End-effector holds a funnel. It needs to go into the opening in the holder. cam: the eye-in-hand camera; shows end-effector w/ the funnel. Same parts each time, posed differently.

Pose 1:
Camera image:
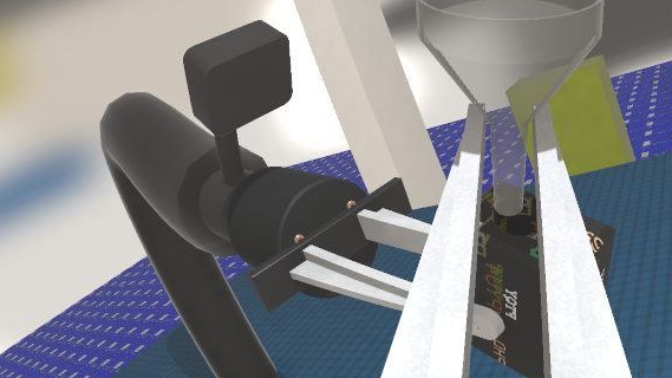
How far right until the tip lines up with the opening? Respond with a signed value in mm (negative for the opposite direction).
4
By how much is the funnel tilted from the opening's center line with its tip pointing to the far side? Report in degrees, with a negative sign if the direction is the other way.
0
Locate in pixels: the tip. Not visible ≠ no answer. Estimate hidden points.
(508, 207)

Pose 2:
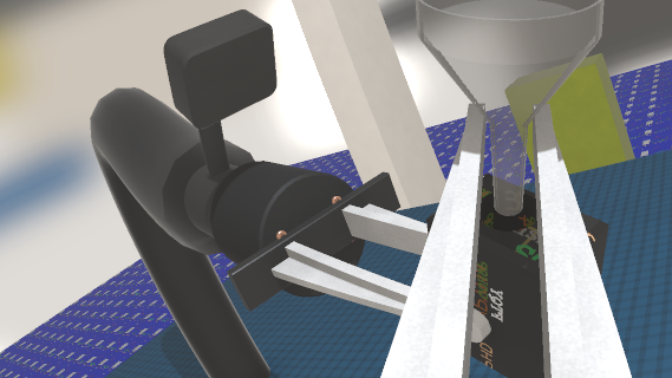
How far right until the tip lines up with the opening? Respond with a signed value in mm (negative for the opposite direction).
0
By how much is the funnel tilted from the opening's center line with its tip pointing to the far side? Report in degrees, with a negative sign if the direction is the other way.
0
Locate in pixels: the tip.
(508, 207)

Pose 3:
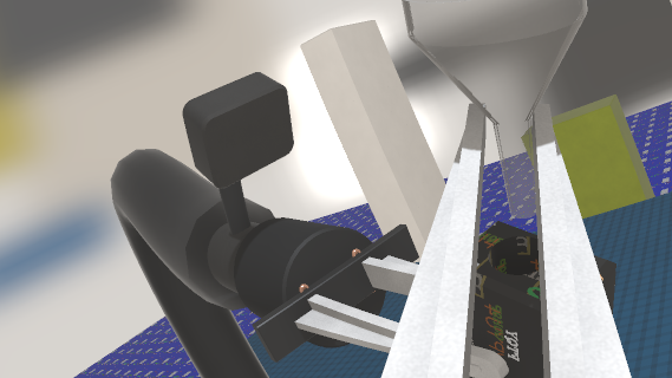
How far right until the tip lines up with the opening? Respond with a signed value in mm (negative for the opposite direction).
-2
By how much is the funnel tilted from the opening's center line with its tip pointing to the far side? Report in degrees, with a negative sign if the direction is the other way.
-3
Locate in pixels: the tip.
(524, 210)

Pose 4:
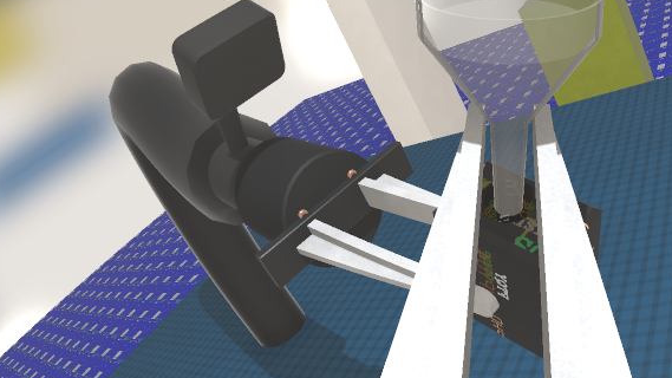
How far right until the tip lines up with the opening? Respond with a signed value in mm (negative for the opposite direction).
0
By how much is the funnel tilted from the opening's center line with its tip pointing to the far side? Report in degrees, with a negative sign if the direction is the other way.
-8
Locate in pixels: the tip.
(508, 207)

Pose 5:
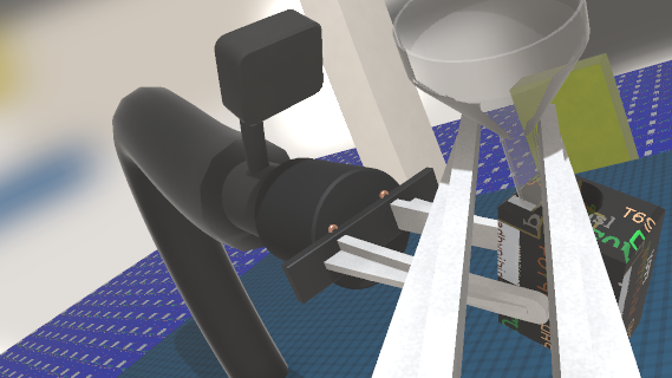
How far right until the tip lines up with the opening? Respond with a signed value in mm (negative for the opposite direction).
13
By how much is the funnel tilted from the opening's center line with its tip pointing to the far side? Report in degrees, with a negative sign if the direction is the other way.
11
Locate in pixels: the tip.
(533, 198)

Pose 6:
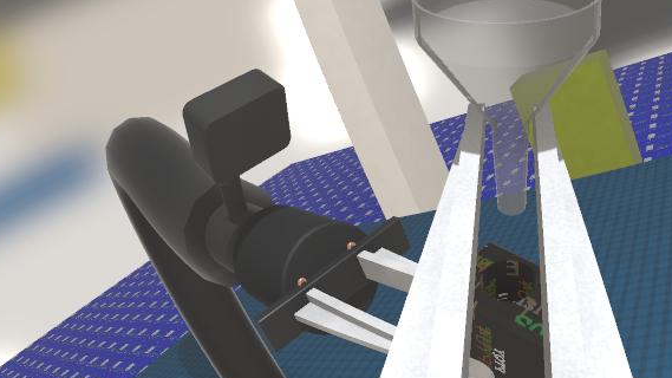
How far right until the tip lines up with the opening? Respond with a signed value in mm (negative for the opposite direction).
-1
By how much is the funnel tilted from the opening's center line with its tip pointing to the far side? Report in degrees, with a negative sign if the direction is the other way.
0
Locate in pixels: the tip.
(511, 206)

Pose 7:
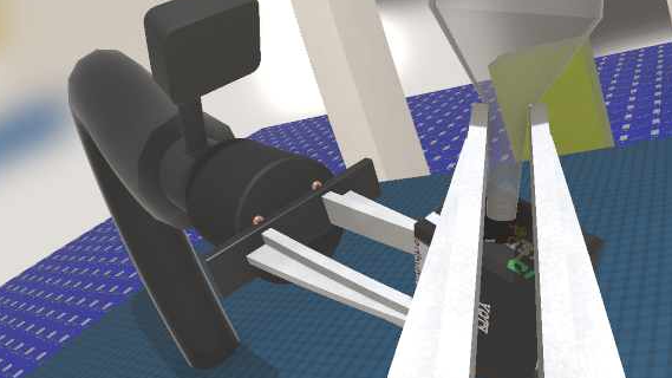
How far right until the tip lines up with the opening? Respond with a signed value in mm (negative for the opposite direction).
0
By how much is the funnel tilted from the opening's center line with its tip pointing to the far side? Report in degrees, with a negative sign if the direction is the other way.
-21
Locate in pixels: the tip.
(501, 215)

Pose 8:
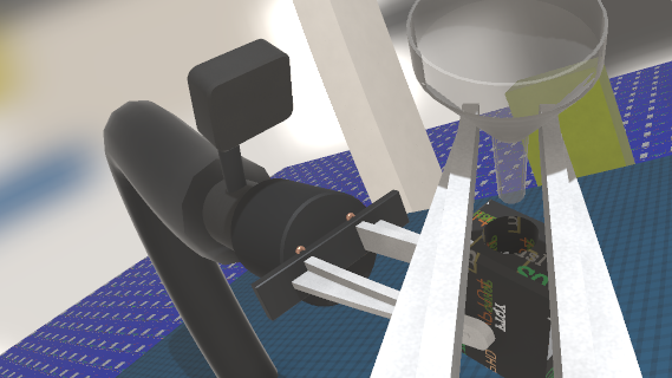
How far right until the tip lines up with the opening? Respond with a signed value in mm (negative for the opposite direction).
0
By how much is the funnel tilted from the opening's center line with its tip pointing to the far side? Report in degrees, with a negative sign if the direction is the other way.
16
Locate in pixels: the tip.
(511, 192)
